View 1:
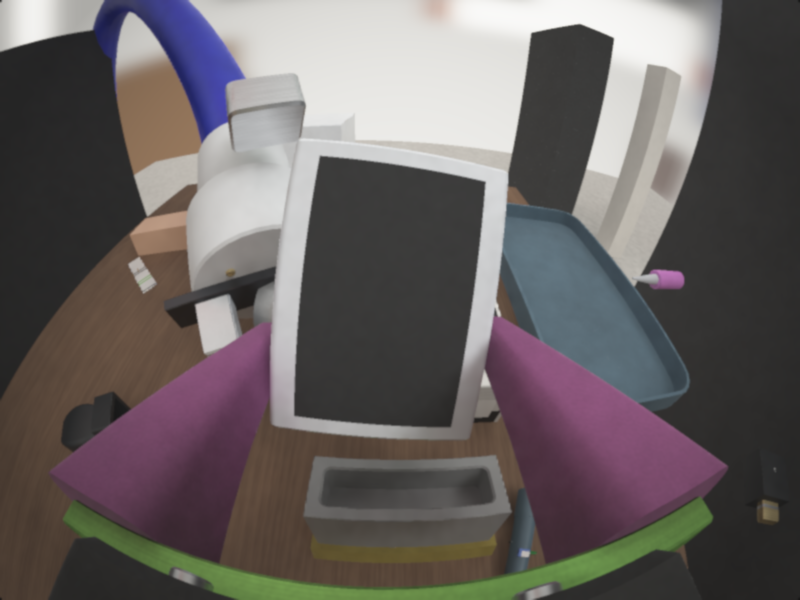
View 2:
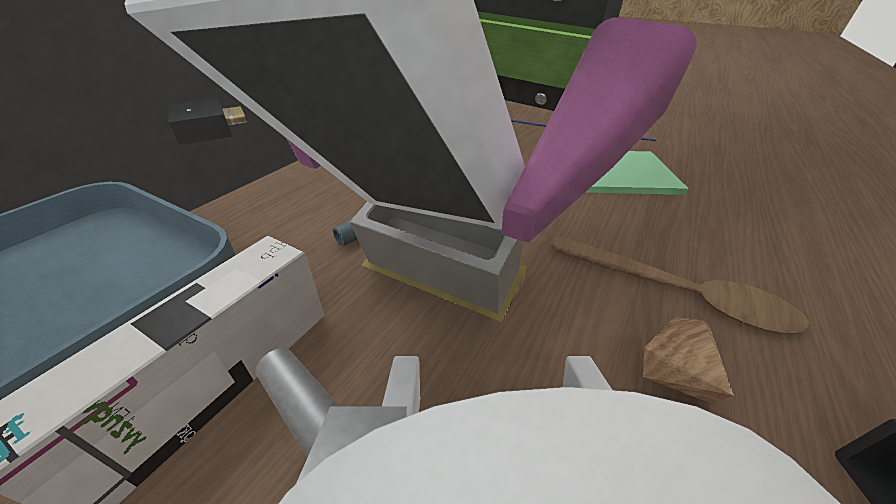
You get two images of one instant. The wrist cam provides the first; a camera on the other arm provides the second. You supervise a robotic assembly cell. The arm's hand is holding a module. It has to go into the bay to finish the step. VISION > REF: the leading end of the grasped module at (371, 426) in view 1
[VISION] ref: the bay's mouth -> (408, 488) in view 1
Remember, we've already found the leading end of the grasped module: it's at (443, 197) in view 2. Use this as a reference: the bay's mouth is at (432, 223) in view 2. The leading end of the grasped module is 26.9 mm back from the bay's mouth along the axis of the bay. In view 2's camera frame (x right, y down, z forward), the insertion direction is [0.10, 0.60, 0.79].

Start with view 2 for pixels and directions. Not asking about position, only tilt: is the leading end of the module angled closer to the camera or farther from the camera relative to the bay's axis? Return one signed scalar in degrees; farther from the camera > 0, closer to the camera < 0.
15

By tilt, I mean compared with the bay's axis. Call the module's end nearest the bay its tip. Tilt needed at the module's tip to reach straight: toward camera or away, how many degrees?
Toward, 15°

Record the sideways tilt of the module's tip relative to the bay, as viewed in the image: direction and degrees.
Right, 17°

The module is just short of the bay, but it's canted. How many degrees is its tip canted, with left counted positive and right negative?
-17°

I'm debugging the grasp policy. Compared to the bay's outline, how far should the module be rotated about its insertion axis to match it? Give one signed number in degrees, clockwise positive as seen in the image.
4°

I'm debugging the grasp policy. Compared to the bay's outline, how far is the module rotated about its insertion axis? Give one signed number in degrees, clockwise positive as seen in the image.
-4°

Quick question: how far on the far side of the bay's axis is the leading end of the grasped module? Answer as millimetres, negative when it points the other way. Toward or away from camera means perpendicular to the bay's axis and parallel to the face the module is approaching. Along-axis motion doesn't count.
-14

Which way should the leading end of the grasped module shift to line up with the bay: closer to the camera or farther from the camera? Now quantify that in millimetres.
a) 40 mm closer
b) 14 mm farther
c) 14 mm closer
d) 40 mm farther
b

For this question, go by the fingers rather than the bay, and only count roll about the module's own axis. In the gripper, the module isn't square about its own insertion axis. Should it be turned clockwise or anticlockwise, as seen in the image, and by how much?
clockwise, 6°

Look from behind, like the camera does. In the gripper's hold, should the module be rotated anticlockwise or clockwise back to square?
It should be rotated clockwise by 6 degrees.

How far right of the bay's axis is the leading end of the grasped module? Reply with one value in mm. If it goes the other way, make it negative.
6

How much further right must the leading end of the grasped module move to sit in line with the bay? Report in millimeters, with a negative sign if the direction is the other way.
-6
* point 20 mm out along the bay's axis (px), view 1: (412, 459)
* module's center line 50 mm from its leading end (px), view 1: (390, 262)
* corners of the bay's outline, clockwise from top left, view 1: (325, 467), (486, 466), (495, 501), (319, 504)
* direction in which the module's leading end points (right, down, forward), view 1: [-0.12, 0.99, 0.08]
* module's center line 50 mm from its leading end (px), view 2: (361, 97)
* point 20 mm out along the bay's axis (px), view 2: (425, 188)
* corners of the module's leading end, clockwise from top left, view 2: (382, 170), (531, 191), (519, 230), (370, 202)
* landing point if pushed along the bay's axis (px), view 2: (451, 245)
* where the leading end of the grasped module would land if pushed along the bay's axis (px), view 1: (373, 471)

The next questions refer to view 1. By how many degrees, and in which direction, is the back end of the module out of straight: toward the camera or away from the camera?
22°, away from the camera

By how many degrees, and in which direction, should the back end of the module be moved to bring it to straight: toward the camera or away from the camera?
22°, toward the camera
